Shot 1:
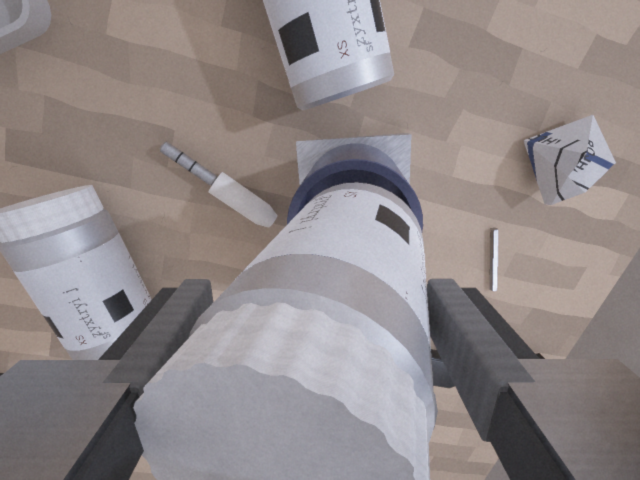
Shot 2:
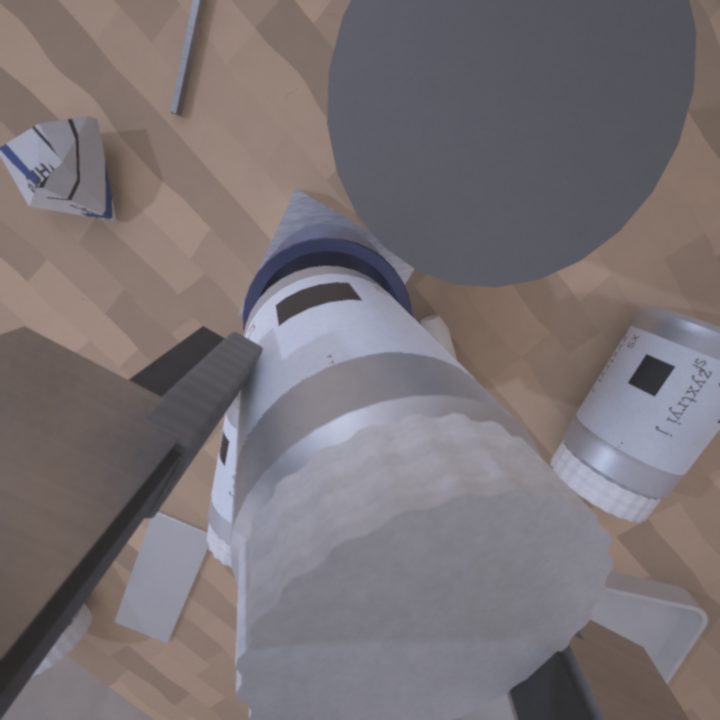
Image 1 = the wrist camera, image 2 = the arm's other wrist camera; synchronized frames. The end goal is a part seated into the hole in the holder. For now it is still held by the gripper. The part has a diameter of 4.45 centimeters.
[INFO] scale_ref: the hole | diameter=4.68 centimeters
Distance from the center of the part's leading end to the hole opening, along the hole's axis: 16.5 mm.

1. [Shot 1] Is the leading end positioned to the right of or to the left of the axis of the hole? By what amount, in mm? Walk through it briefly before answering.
Leading end at x=357, y=243, hole at x=353, y=228
Gap along the axis ≈ 16.5 mm
Pushed straight in, it lands at x=356, y=227
Its miss has a component of 3.3 px to the right
Scale that way ≈ 2.51 px/mm
Offset = 3.3 / 2.51 = 1.3 mm
So: 1.3 mm right
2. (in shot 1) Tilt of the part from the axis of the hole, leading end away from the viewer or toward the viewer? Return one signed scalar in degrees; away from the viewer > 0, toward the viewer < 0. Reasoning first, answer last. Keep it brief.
Leading end at x=357, y=243
50 mm back along its center line: x=322, y=336
If it were straight, that would be at x=358, y=335
The difference has a component of 4.3 px away from the viewer
At about 3.78 px/mm, that's 4.3 / 3.78 = 1.1 mm
Its rear end leans asin(1.1 / 50) = 1° that way, so its leading end points toward the viewer
So: -1
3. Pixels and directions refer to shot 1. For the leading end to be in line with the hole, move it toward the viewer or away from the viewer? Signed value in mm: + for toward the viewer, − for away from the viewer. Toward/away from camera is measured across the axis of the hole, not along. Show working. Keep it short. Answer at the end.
Shot 1: leading end at x=357, y=243, hole at x=353, y=228
Shot 2: leading end at x=325, y=343, hole at x=329, y=326
Let g be the gap along the axis, d the offset away from shot 1's camera, and s the offset to the right in shot 1
s ≈ 1.3 mm
In shot 1 it looks 5.3 mm out along the axis: 0.35 g + 0.94 d - 0.01 s = 5.3
In shot 2 it looks 4.8 mm out along the axis: 0.31 g - 0.82 d - 0.49 s = 4.8
Solving: g = 16.4 mm, d = -0.4 mm
So: -0.4
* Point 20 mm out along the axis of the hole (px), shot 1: x=353, y=248
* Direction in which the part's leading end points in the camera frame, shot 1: [0.25, -0.40, 0.88]
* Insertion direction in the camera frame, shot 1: [0.10, -0.38, 0.92]
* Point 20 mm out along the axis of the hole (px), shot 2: x=330, y=348
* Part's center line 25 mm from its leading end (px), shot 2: x=342, y=386
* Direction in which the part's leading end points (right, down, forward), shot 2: [-0.24, -0.44, 0.86]
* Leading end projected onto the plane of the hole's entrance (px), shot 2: x=325, y=325
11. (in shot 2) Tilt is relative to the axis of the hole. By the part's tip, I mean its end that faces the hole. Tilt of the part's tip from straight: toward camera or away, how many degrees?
Toward, 3°
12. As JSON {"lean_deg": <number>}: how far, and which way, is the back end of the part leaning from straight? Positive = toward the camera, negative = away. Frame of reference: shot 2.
{"lean_deg": -3}
